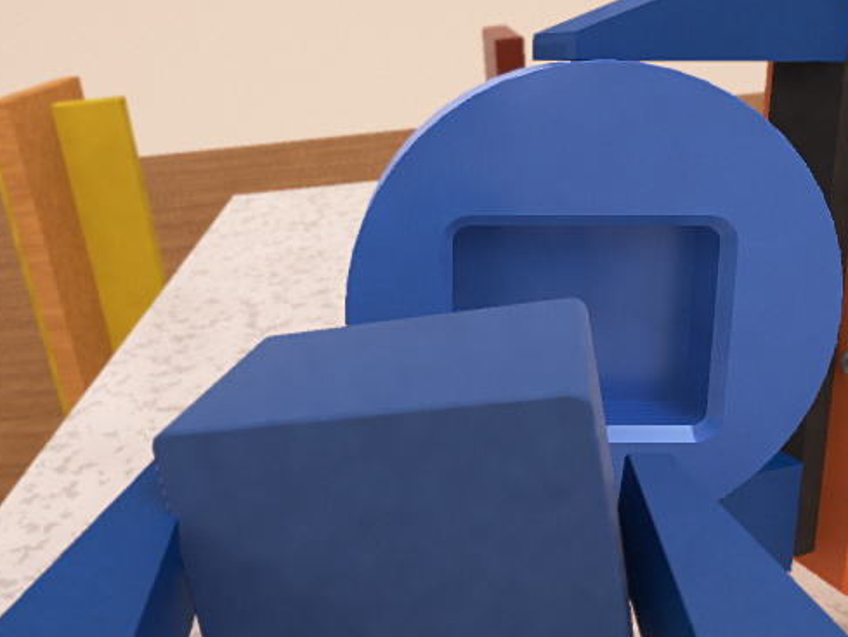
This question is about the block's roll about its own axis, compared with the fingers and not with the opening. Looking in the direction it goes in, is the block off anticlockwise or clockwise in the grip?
anticlockwise

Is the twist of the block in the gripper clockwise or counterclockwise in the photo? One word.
counterclockwise

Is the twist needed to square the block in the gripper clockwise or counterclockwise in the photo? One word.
clockwise

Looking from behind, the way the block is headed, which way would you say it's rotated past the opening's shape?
Counterclockwise.

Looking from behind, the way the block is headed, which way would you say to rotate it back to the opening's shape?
Clockwise.

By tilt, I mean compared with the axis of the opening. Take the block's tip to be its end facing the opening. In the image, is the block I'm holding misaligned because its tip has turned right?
Yes

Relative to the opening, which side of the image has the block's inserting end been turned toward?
Right

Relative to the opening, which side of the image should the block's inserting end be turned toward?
Left

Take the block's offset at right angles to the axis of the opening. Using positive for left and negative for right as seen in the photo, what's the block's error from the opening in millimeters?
+23.5 mm

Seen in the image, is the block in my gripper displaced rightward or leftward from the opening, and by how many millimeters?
Leftward, 23.5 mm

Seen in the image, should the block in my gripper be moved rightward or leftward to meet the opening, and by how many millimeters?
Rightward, 23.5 mm
